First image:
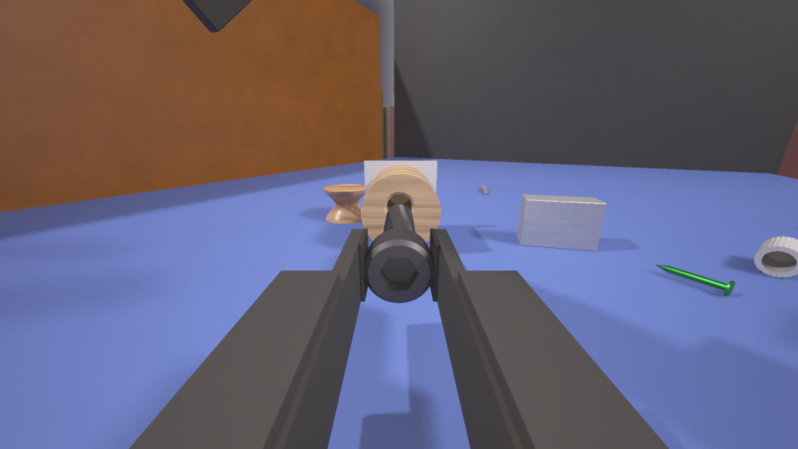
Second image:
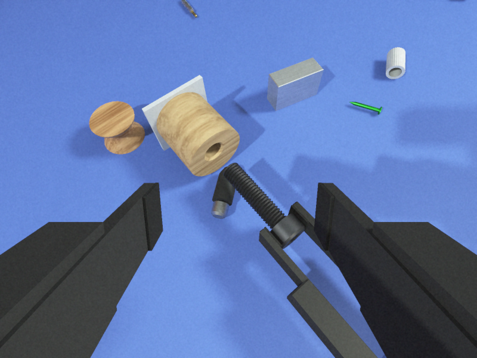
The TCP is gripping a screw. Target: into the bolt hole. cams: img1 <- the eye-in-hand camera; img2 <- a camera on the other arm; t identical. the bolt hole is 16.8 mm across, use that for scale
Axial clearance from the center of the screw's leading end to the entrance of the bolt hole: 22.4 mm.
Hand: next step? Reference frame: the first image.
It's lined up and straight, so push it straight in.
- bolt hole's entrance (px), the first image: (399, 207)
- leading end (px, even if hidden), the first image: (399, 216)
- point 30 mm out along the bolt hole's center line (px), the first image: (399, 220)
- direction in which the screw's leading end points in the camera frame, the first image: [0.00, -0.29, 0.96]
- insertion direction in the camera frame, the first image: [0.00, -0.29, 0.96]
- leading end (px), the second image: (230, 169)
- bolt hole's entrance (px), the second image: (214, 151)
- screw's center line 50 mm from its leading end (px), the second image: (269, 212)
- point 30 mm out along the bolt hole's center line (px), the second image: (235, 175)
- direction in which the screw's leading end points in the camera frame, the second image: [-0.62, -0.68, 0.38]
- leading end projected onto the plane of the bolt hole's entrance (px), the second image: (214, 151)
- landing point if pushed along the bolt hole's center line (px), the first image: (399, 207)
